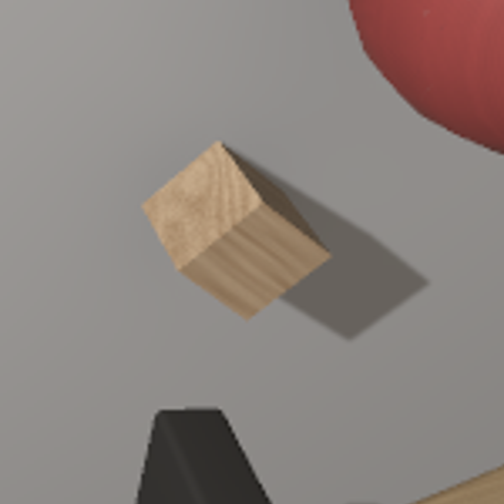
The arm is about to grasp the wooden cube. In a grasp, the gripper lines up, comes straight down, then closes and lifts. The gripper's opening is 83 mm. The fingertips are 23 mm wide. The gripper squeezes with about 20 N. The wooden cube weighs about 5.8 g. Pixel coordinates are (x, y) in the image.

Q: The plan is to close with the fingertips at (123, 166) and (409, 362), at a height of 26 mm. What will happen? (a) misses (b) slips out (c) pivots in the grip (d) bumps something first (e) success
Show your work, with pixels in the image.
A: Way in: clear.
Between the pads: nothing. They close 5 mm short of it.
Answer: a
